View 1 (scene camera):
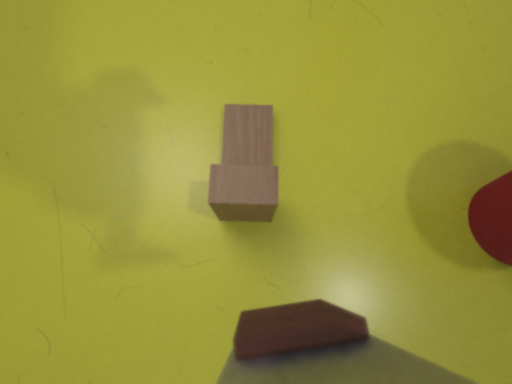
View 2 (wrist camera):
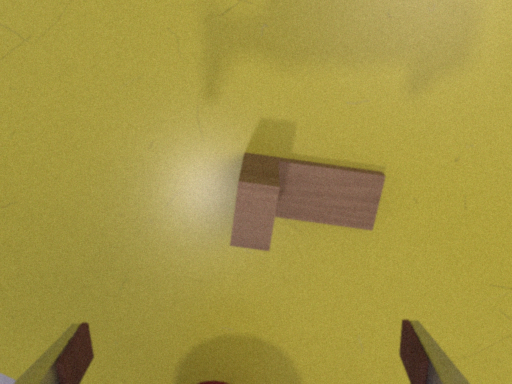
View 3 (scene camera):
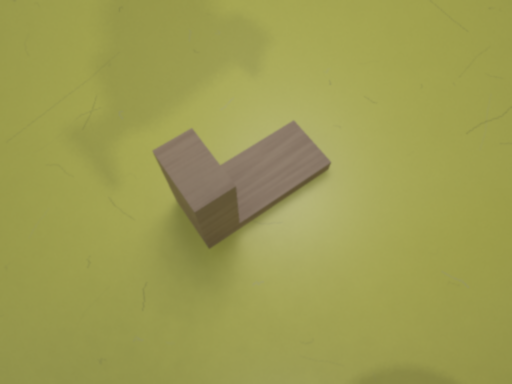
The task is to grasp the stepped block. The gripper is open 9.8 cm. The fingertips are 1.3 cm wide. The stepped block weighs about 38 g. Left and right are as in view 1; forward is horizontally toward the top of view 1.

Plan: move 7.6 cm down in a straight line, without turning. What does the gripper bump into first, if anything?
Nothing
